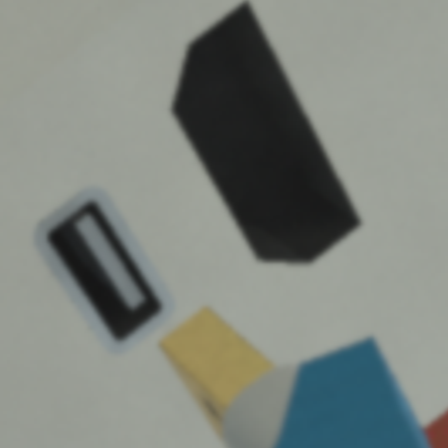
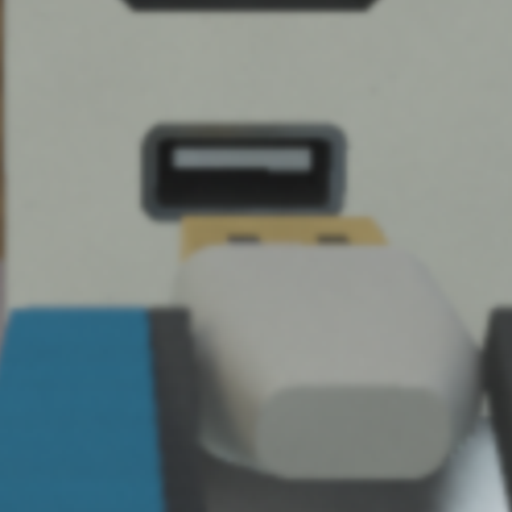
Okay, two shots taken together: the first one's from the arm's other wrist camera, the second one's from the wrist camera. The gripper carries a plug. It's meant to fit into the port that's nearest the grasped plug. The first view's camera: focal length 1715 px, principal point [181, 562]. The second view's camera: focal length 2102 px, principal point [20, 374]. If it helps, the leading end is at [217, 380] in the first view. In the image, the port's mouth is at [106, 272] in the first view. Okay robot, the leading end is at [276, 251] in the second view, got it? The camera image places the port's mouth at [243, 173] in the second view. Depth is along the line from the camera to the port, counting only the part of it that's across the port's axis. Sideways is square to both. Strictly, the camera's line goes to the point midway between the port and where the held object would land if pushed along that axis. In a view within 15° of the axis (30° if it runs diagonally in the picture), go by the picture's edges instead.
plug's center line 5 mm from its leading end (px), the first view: [248, 409]
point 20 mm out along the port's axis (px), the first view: [211, 372]
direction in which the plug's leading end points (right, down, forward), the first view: [-0.42, -0.49, 0.76]
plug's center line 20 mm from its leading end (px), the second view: [317, 349]
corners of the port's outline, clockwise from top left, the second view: [156, 138], [332, 138], [329, 207], [155, 207]
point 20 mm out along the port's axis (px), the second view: [274, 244]
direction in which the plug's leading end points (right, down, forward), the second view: [0.01, -0.31, 0.95]
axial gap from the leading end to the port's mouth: 21.2 mm
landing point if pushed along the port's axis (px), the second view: [243, 174]
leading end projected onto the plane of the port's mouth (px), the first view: [105, 273]
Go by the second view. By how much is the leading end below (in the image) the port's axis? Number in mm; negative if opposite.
0.1
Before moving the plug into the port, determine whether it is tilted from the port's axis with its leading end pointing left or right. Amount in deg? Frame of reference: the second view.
0°
